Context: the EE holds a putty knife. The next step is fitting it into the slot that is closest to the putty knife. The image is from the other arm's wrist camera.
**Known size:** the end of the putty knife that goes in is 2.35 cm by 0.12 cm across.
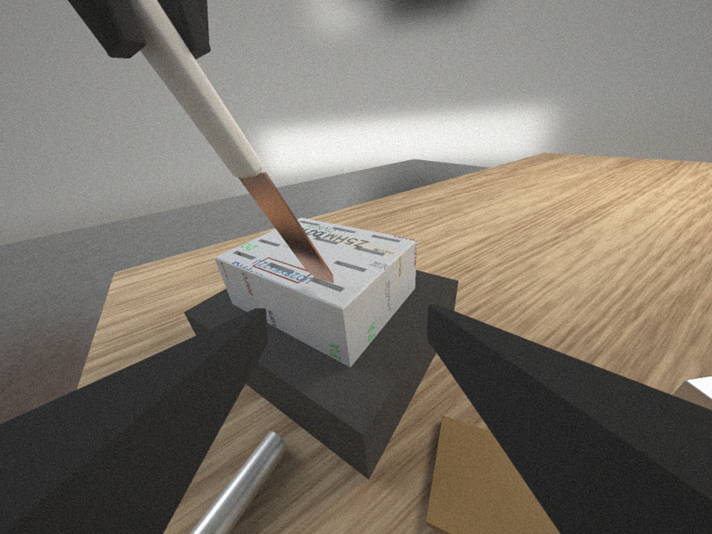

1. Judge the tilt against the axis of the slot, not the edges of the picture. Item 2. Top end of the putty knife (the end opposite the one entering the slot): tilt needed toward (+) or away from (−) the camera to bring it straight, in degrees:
-8°
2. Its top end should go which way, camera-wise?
Away from the camera.
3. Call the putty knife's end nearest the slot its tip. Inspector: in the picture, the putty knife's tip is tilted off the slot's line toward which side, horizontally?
Right
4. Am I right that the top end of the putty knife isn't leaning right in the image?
Yes
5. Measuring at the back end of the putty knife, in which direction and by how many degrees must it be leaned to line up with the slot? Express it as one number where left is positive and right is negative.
-20°
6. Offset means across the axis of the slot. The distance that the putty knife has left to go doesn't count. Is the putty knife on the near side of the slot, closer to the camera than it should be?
Yes
